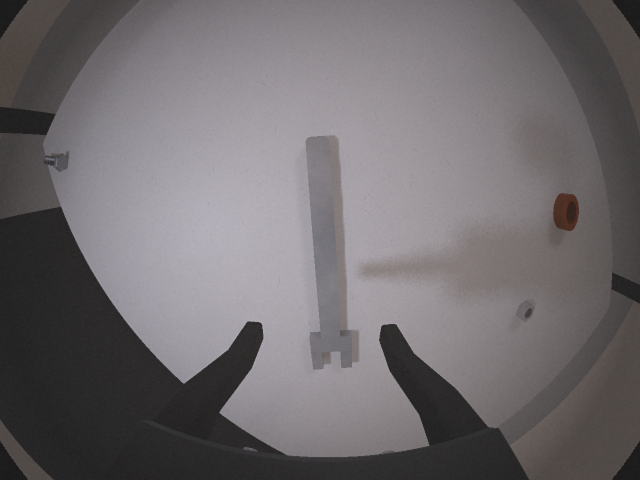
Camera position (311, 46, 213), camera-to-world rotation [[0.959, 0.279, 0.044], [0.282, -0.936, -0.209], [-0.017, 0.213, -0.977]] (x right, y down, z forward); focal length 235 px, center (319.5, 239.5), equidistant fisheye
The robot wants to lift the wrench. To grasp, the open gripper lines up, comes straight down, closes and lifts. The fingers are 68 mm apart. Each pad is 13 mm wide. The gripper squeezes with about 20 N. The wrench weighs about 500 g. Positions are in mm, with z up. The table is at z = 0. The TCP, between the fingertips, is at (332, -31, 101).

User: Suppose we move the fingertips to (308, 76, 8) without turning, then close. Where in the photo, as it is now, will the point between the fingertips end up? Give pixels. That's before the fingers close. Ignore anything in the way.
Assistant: (330, 154)

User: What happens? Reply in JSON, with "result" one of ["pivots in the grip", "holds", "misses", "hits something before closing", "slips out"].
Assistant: {"result": "pivots in the grip"}
